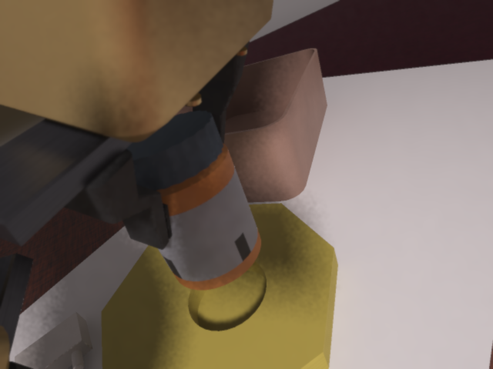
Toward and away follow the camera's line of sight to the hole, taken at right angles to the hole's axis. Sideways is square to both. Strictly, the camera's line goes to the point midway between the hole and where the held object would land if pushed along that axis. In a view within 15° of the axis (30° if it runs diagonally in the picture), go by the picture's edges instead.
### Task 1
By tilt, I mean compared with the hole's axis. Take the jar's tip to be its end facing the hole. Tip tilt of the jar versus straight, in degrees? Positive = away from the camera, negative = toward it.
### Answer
-2°
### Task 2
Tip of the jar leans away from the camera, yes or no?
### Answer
No
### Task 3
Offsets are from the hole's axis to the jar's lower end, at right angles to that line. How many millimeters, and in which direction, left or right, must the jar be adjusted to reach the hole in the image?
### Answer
5.0 mm, left
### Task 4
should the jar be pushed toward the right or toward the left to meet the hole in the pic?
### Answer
toward the left
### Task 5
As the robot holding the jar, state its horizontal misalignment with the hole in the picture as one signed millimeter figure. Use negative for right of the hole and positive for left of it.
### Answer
-5.0 mm
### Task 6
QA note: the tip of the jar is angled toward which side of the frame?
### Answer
Left
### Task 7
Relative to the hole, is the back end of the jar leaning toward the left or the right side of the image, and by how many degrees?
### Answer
Toward the right side, 3 degrees
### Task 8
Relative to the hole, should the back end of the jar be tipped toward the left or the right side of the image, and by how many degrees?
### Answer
Toward the left side, 3 degrees
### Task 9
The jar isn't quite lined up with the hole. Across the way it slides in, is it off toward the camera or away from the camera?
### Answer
toward
